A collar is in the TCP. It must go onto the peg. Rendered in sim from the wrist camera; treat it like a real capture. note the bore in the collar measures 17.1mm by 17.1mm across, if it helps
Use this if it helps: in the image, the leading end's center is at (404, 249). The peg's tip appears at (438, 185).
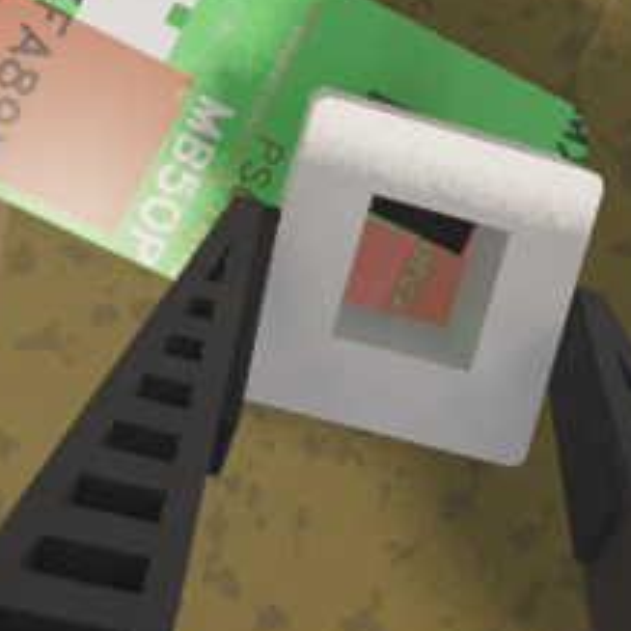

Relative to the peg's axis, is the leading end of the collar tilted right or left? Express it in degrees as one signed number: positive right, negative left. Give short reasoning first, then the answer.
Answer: Leading end at (404, 249)
10 mm back along its center line: (413, 267)
If it were straight, that would be at (415, 266)
The difference has a component of 1.8 px left
At about 7.95 px/mm, that's 1.8 / 7.95 = 0.2 mm
Its rear end leans asin(0.2 / 10) = 1° that way, so its leading end points right
=> 1

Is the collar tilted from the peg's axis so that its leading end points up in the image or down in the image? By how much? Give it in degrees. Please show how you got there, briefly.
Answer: Leading end at (404, 249)
10 mm back along its center line: (413, 267)
If it were straight, that would be at (415, 266)
The difference has a component of 1.4 px down in the image
At about 8.09 px/mm, that's 1.4 / 8.09 = 0.2 mm
Its rear end leans asin(0.2 / 10) = 1° that way, so its leading end points up in the image
=> 1 degree up

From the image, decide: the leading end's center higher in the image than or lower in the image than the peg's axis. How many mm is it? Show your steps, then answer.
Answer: Leading end at (404, 249), peg at (438, 185)
Gap along the axis ≈ 2.6 mm
Pushed straight on, it lands at (401, 245)
Its miss has a component of 59.1 px down in the image
Scale that way ≈ 7.33 px/mm
Offset = 59.1 / 7.33 = 8.1 mm
=> 8.1 mm lower

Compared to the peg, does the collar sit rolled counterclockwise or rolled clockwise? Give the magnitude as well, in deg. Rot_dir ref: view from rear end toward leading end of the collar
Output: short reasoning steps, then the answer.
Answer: Across its leading end, its midline runs from (275, 214) to (529, 284)
Matched to the peg, that would run from (284, 190) to (521, 307)
So it's rolled about 11° counterclockwise
=> 11 degrees counterclockwise

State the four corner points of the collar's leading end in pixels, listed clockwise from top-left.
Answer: (314, 83), (566, 156), (492, 412), (235, 346)

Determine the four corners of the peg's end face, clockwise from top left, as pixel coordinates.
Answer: (418, 122), (500, 163), (458, 248), (375, 207)

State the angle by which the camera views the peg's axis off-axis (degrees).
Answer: 13
